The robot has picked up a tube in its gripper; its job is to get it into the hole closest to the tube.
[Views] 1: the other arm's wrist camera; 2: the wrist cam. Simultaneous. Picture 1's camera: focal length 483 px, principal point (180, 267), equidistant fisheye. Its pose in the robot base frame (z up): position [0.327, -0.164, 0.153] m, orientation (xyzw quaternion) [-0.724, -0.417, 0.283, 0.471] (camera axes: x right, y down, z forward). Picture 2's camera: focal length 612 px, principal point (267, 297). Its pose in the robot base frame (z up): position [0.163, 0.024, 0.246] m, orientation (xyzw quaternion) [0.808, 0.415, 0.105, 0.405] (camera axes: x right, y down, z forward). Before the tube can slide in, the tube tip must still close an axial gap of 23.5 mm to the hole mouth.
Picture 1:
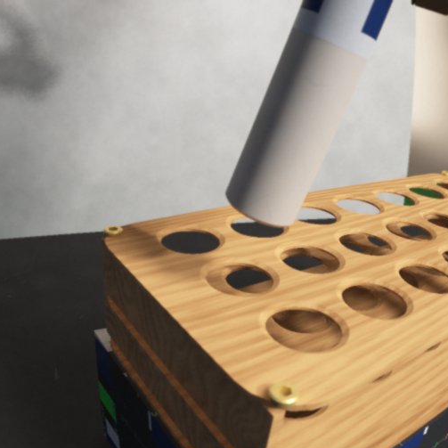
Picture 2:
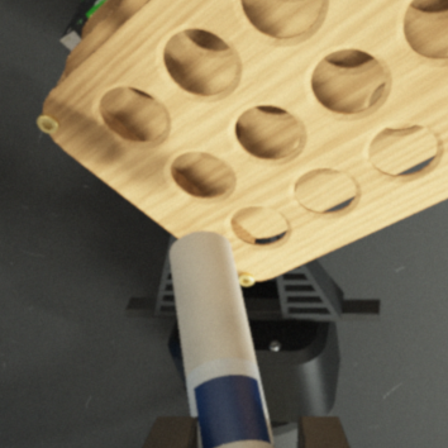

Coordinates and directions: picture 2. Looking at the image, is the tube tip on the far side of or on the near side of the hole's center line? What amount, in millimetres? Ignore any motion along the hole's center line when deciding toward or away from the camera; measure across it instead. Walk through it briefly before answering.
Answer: Picture 2: leading end at (200, 250), hole at (200, 177)
Picture 1: leading end at (258, 209), hole at (239, 275)
Let g be the gap along the axis, d the offset away from picture 2's camera, and s the offset to the right in picture 2
s ≈ 4.9 mm
In picture 2 it looks 20.8 mm out along the axis: 0.69 g + 0.72 d - 0.01 s = 20.8
In picture 1 it looks 17.0 mm out along the axis: 0.88 g - 0.46 d - 0.13 s = 17.0
Solving: g = 23.4 mm, d = 6.5 mm
So: Far side, 6.5 mm

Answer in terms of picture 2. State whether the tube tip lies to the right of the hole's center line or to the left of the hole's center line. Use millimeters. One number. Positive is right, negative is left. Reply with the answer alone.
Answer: 4.9
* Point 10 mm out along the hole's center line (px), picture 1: (243, 244)
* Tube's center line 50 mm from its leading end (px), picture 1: (338, 21)
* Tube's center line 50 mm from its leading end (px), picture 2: (225, 396)
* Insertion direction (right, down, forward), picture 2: [0.10, -0.80, 0.60]
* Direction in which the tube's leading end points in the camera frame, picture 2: [-0.19, -0.79, 0.59]
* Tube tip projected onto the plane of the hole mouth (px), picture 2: (212, 195)
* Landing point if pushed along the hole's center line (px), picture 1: (249, 289)
